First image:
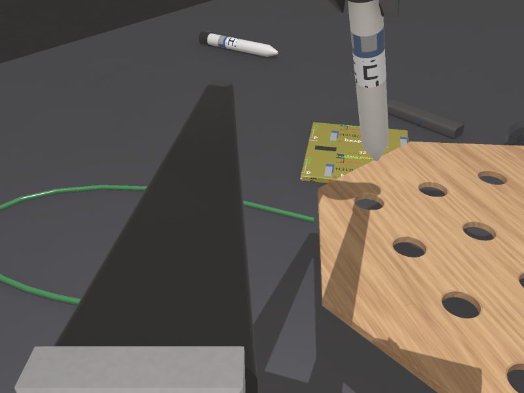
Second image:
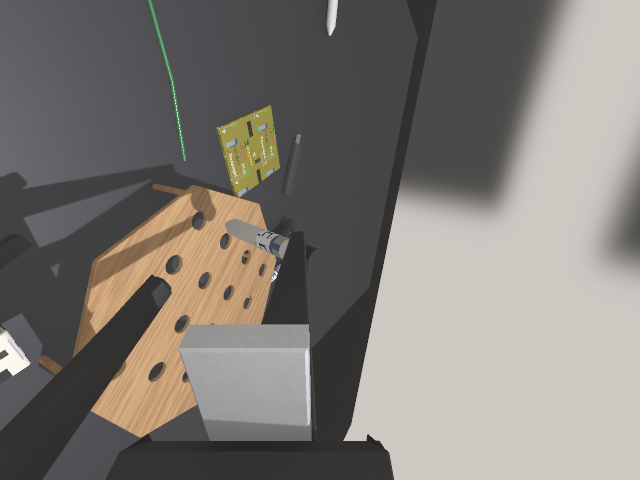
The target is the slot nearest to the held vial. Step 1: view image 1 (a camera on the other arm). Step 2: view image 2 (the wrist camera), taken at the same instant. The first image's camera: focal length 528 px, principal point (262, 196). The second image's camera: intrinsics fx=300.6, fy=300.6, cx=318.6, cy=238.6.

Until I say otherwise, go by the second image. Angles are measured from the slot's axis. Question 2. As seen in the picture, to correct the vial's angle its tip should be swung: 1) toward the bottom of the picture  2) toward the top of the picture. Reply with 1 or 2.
1
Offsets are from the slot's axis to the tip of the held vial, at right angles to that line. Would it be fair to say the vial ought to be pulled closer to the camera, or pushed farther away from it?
pulled
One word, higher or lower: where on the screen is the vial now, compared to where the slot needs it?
higher
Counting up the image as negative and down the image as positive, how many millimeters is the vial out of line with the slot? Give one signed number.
-3.2 mm
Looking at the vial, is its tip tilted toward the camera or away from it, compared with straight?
away
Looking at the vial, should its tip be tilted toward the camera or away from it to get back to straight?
toward
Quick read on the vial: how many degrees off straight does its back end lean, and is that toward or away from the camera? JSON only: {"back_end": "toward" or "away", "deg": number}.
{"back_end": "toward", "deg": 19}
